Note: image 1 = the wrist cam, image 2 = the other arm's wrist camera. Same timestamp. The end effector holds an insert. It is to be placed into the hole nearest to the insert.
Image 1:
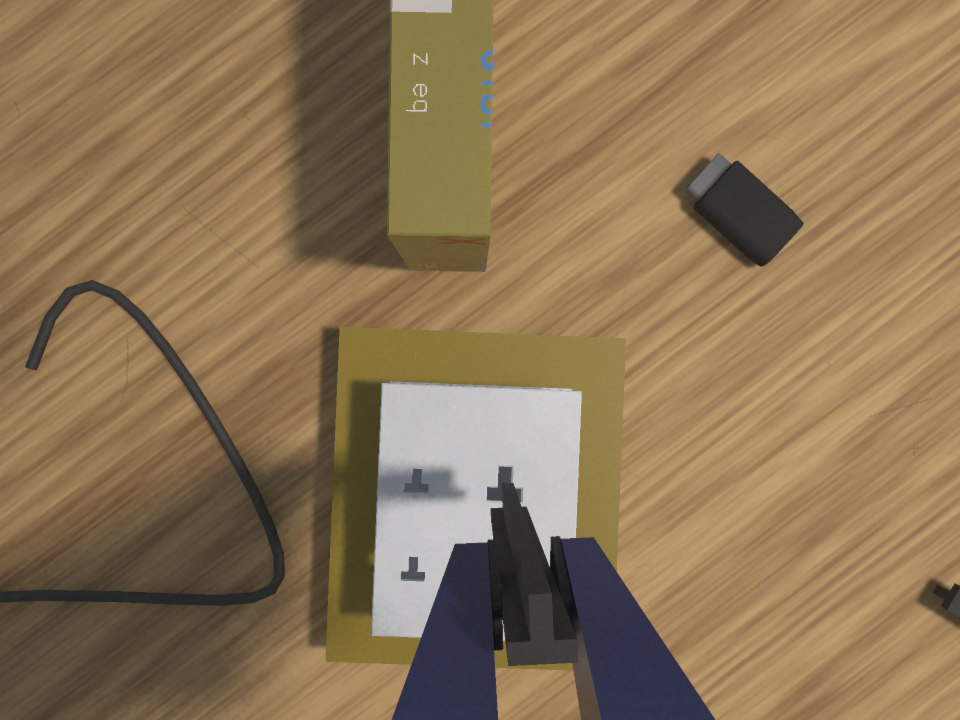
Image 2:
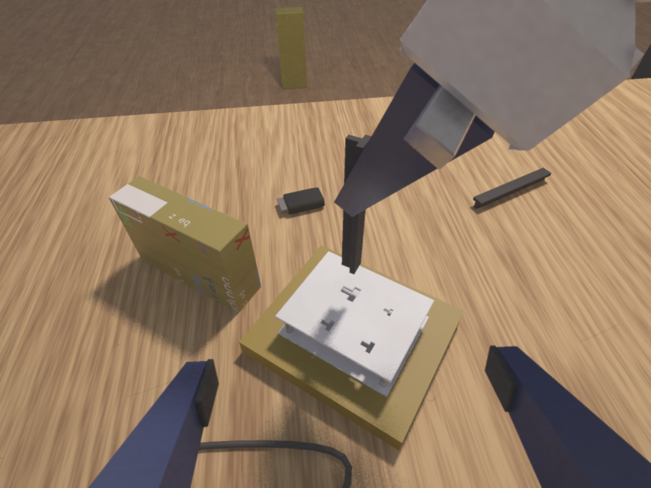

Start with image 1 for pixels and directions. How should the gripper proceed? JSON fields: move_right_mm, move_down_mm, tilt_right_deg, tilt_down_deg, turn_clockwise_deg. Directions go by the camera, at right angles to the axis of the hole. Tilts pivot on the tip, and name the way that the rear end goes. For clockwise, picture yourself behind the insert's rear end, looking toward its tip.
{"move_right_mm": 0.3, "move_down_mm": 0.3, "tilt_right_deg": 0, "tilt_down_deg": 0, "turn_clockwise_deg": 5}
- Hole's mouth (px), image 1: (504, 484)
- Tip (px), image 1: (508, 501)
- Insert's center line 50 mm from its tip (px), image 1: (521, 551)
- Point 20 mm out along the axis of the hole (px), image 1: (507, 496)
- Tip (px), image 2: (350, 265)
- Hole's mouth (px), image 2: (349, 292)
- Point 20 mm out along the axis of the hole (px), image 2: (350, 273)
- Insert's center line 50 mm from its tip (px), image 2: (353, 205)
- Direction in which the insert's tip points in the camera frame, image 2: [0.01, 0.67, 0.74]
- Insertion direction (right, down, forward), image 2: [0.01, 0.67, 0.74]
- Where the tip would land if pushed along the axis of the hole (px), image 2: (348, 292)
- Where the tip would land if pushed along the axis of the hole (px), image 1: (503, 483)
